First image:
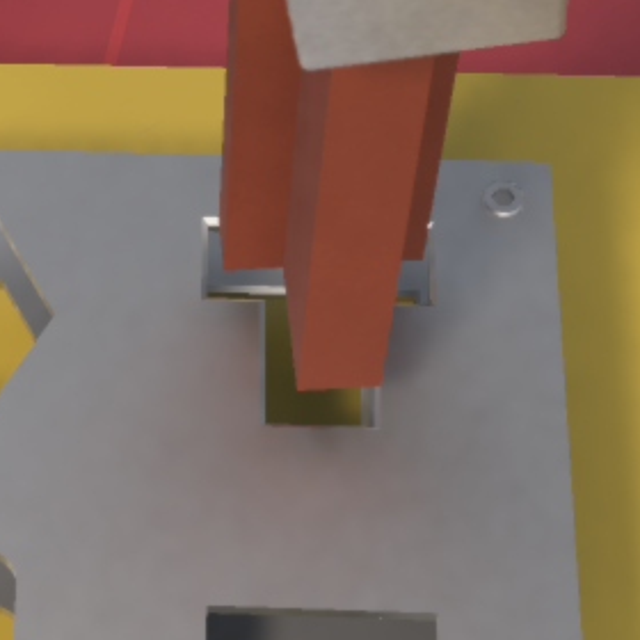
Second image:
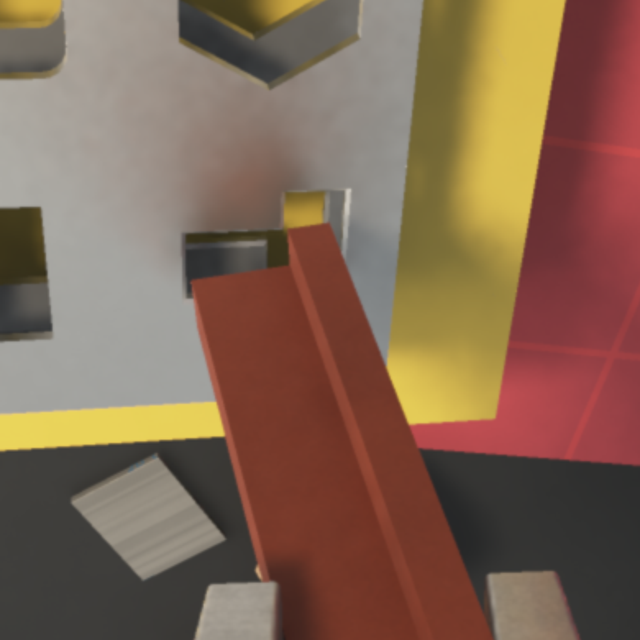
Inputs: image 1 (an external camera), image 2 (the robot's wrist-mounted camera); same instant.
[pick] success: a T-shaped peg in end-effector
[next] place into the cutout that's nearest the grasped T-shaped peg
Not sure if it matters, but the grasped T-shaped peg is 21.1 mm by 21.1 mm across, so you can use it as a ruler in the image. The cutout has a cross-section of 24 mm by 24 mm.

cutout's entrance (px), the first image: [318, 321]
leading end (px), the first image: [327, 300]
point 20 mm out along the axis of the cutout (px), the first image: [330, 228]
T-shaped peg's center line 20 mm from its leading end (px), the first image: [340, 195]
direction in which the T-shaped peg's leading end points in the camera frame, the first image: [0.04, 0.56, 0.83]
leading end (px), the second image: [263, 293]
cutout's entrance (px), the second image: [264, 265]
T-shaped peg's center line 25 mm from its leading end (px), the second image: [296, 395]
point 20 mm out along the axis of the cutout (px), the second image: [283, 342]
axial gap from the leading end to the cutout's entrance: 6.8 mm
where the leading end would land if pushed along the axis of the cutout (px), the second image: [257, 268]
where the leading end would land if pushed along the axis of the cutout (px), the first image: [323, 330]
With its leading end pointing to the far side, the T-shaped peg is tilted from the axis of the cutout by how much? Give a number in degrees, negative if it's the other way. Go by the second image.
-1
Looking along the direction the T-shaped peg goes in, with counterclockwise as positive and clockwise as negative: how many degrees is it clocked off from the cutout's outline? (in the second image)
5°
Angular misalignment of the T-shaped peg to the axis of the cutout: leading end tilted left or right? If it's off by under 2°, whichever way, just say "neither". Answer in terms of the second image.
left
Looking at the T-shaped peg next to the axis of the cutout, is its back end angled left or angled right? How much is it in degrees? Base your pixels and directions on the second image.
right, 2°
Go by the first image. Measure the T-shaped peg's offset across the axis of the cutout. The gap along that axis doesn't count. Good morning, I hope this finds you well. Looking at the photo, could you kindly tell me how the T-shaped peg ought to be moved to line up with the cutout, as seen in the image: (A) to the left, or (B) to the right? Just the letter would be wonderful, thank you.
A
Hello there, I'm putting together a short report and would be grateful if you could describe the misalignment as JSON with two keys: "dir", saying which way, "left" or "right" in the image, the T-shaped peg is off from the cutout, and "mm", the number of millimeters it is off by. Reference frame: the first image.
{"dir": "right", "mm": 0.6}
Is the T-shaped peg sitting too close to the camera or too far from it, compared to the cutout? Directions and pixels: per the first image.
Too close
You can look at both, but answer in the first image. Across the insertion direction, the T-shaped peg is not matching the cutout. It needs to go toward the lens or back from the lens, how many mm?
Back from the lens, 1.0 mm.
